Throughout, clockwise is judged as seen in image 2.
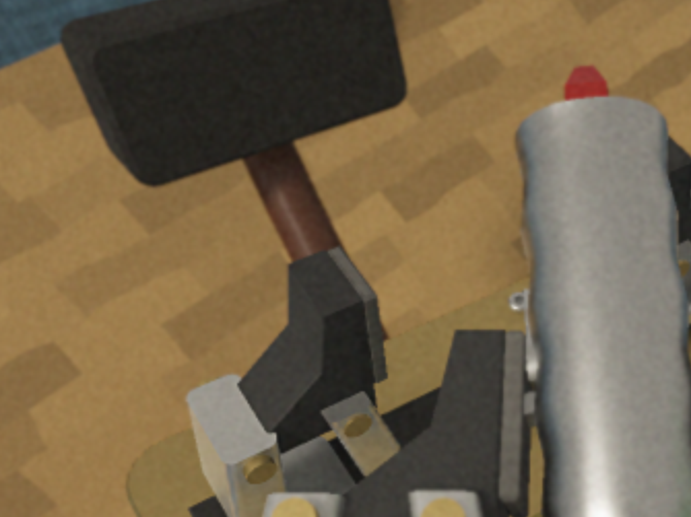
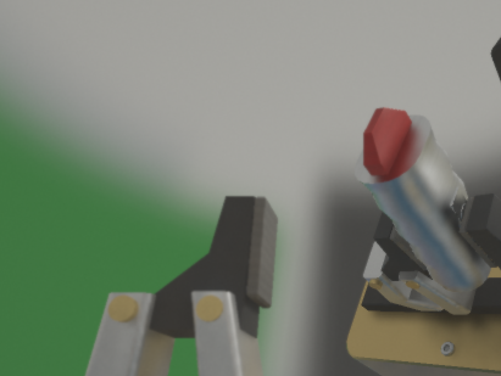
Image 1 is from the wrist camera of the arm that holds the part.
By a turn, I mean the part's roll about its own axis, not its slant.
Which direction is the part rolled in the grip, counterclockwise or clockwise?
clockwise
